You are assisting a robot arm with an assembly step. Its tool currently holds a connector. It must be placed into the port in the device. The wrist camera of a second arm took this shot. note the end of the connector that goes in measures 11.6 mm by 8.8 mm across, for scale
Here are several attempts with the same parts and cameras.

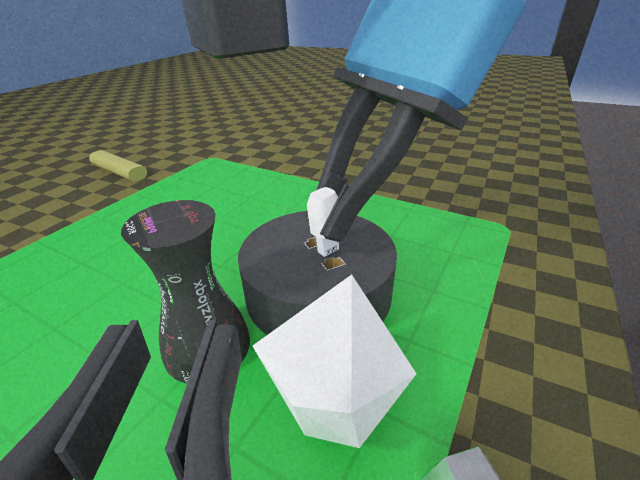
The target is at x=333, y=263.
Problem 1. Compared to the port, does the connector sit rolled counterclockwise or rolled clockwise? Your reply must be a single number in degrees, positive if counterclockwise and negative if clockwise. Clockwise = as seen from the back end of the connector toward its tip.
10
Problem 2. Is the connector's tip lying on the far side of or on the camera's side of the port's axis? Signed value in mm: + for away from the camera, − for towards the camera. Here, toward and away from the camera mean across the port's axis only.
8.7
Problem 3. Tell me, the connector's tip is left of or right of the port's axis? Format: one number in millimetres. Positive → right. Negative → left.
-2.9
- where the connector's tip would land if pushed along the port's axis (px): x=328, y=255
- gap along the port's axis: 3.4 mm

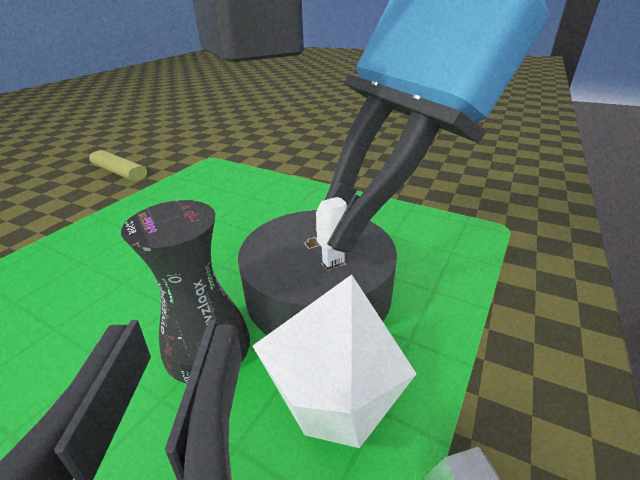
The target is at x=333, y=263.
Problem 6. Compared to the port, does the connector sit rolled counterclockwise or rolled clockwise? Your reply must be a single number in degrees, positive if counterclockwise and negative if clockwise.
0
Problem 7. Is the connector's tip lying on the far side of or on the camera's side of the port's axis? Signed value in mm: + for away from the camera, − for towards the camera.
0.0
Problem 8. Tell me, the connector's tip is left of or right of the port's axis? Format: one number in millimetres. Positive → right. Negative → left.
0.0
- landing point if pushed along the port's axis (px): x=333, y=263
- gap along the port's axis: 1.6 mm
